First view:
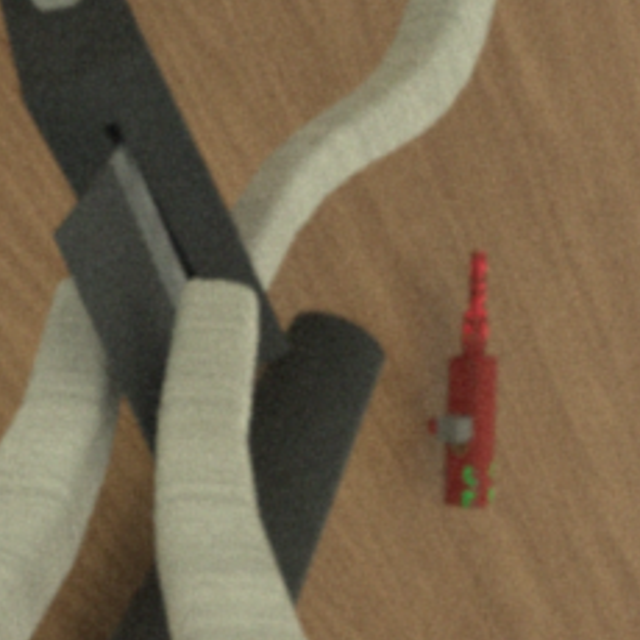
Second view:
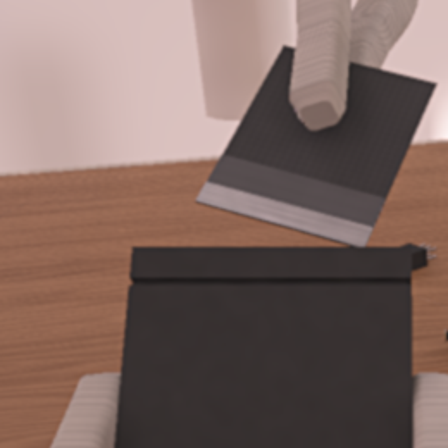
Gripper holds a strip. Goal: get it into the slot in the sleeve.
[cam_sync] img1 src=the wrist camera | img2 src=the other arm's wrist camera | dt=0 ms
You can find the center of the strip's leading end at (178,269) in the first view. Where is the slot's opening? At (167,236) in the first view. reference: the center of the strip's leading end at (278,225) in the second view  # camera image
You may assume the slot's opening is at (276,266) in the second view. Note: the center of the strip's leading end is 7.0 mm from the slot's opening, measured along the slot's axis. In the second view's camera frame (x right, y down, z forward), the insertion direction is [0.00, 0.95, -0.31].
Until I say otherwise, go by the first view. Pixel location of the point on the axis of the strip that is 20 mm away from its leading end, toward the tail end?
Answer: (153,330)

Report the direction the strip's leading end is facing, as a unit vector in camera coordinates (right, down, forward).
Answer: [0.01, -0.33, 0.95]

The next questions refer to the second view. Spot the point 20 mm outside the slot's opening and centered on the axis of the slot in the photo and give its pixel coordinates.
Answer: (281,150)

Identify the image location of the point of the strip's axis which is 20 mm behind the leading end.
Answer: (325,132)

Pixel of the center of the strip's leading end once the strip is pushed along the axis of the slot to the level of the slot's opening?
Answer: (277,266)

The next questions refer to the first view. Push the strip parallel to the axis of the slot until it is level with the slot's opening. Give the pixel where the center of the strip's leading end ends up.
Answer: (166,236)

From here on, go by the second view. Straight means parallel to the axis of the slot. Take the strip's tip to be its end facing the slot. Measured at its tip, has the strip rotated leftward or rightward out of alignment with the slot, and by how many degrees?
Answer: Leftward, 20°

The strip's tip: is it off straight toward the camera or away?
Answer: Toward, by 7°.

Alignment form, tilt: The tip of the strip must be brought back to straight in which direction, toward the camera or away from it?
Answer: The tip must be brought back 7° away from the camera.

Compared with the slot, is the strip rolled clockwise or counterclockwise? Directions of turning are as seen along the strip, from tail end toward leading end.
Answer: clockwise

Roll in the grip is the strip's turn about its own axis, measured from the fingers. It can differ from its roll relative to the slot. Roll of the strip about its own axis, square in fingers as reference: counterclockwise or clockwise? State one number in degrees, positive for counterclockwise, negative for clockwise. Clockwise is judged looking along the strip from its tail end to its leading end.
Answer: 23
